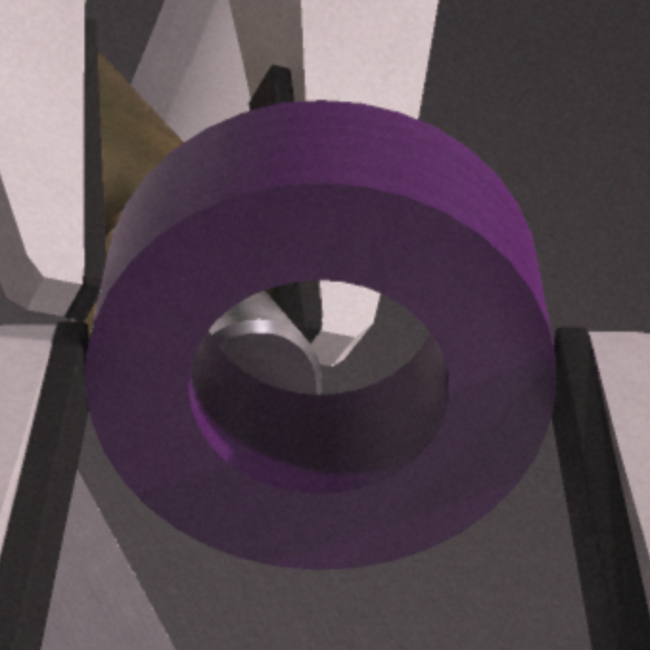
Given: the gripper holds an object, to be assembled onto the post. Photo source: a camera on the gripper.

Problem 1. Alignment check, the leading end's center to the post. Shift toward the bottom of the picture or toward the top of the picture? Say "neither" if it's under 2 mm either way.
down

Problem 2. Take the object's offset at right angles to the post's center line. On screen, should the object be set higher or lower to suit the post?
lower

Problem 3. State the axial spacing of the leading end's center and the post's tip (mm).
8.2

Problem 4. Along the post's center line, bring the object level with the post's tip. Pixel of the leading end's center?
(287, 261)

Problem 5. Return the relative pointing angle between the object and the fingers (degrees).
0

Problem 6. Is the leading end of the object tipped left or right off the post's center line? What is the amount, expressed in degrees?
19° right

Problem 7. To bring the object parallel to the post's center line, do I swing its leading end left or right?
left

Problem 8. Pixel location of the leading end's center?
(319, 296)

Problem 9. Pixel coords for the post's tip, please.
(251, 395)

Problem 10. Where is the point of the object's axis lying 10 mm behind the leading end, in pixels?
(318, 367)

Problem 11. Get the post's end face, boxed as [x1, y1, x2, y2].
[186, 332, 316, 456]

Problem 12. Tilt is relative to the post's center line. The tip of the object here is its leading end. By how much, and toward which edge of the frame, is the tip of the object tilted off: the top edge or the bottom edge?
11° toward the top edge

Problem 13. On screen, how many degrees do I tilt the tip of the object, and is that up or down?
11°, down

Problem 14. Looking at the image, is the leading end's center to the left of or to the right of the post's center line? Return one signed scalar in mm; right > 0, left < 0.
2.9

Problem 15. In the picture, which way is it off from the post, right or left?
right
